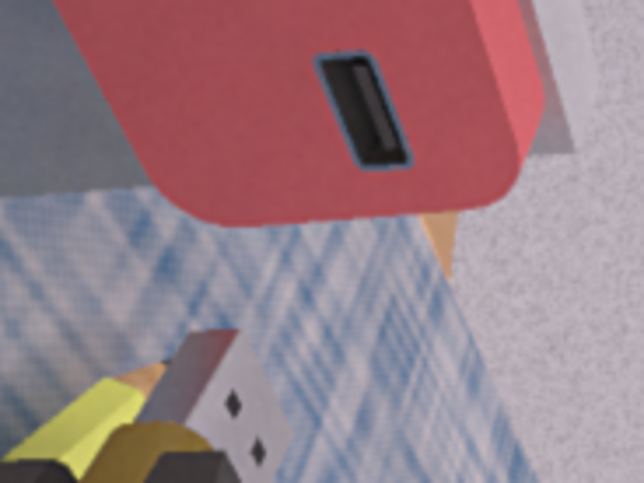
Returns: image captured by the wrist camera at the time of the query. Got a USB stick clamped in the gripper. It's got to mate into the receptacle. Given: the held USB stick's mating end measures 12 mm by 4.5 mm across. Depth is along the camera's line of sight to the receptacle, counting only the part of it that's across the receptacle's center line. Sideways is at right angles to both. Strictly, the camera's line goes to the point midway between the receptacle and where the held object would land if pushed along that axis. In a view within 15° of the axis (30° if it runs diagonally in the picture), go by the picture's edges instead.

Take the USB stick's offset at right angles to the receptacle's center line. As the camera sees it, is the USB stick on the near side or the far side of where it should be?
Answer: the far side
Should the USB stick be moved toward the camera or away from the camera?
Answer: toward the camera
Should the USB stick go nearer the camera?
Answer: Yes
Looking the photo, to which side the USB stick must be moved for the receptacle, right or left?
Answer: Left
